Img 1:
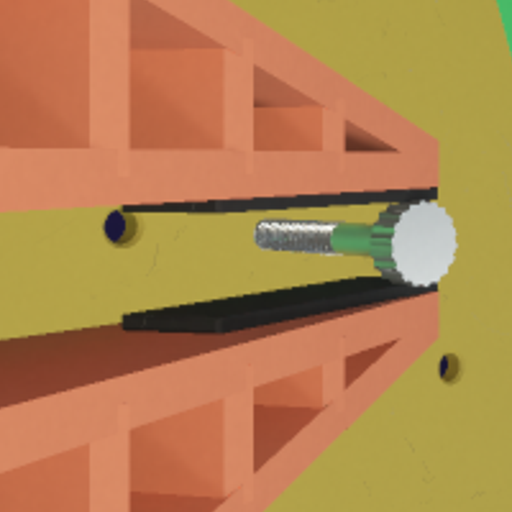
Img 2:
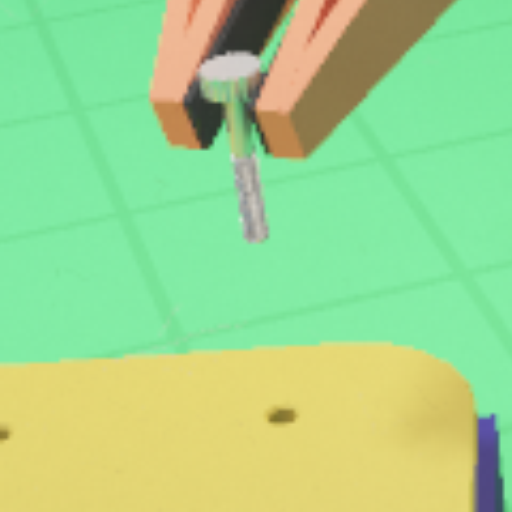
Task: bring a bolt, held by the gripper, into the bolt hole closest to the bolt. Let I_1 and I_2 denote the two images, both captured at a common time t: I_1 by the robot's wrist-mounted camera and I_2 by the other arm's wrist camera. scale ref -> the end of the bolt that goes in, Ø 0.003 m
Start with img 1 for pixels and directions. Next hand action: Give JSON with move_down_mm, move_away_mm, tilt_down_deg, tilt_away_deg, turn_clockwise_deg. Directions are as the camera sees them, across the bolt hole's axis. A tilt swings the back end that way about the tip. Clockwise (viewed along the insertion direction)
{"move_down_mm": 0.0, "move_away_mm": 0.0, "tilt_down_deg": 0, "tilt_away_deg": 0, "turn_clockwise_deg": 0}
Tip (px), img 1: (266, 234)
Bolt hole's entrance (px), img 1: (123, 226)
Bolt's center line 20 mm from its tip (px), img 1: (412, 242)
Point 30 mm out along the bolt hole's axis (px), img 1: (306, 236)
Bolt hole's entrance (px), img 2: (282, 414)
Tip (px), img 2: (256, 237)
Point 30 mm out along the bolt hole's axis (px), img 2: (249, 192)
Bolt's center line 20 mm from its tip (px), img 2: (232, 79)
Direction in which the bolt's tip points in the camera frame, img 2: [0.08, 0.86, 0.51]
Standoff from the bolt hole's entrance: 24.1 mm
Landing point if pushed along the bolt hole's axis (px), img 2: (282, 414)
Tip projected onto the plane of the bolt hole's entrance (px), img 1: (123, 226)
